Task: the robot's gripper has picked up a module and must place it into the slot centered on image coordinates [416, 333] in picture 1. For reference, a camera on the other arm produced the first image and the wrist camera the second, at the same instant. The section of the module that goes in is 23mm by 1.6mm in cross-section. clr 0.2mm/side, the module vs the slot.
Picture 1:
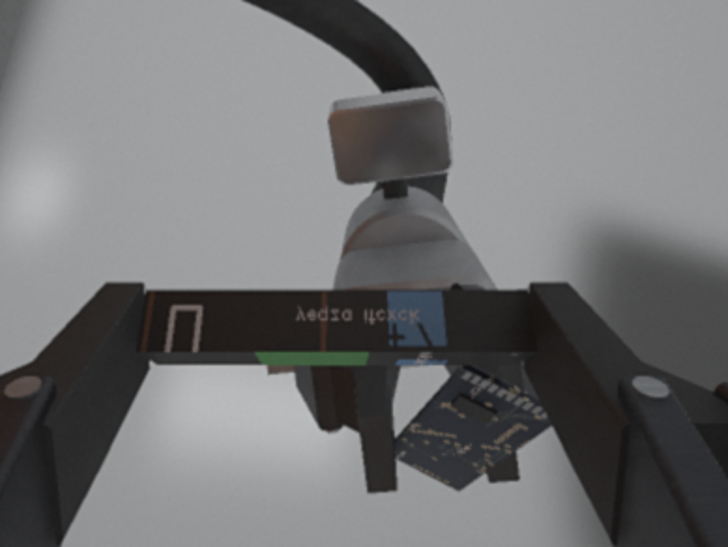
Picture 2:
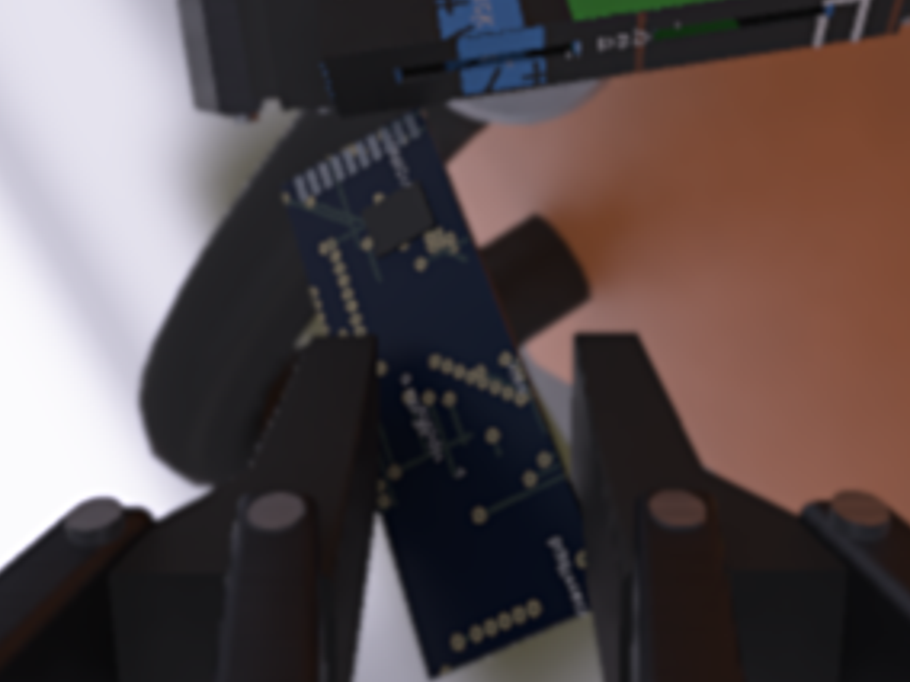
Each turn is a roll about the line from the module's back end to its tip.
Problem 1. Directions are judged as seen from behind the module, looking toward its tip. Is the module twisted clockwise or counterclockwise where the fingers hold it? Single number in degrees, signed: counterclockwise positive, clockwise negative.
+25
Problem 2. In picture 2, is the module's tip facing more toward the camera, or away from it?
Away
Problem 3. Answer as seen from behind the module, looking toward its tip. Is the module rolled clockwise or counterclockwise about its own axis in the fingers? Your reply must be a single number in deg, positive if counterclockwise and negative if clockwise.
+25
